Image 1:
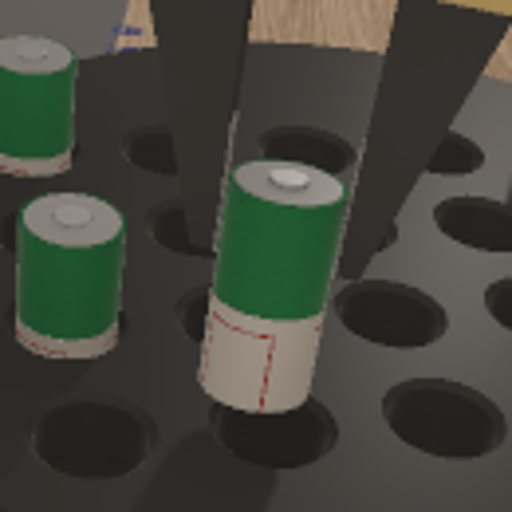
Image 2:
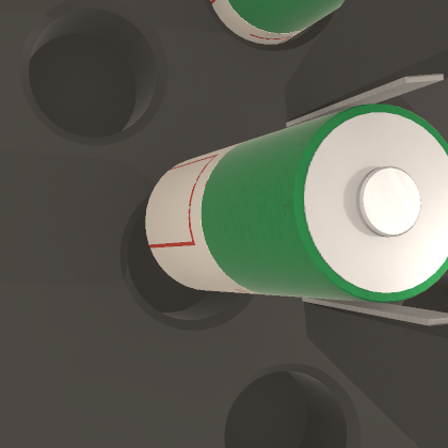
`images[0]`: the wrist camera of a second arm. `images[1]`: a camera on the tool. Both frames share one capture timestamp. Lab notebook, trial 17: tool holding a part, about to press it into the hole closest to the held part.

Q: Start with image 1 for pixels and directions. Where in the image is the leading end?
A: (253, 384)
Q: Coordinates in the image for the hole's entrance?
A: (273, 424)
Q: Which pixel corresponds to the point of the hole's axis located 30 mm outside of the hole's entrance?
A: (293, 322)
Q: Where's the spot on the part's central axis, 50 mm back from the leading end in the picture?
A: (288, 182)
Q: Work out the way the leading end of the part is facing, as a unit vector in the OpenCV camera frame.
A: [-0.13, 0.81, 0.57]
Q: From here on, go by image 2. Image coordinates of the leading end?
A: (206, 223)
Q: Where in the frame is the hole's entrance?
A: (193, 255)
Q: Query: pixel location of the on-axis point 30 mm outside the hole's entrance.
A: (250, 257)
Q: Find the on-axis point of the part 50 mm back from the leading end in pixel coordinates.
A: (385, 202)
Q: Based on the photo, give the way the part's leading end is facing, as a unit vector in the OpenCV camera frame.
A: [-0.23, 0.05, 0.97]
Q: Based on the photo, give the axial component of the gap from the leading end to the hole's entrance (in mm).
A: 10.8 mm
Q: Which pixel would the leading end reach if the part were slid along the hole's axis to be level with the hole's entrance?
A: (189, 225)
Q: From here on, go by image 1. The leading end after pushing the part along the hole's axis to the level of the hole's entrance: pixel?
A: (247, 419)
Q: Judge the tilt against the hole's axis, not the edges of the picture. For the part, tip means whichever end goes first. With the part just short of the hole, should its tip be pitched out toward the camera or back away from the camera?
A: Back away from the camera
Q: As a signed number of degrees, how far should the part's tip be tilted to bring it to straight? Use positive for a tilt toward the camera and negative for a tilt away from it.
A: -8°
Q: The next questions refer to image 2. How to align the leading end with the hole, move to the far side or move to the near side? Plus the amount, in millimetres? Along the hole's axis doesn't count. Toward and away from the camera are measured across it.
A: Far side, 0.6 mm
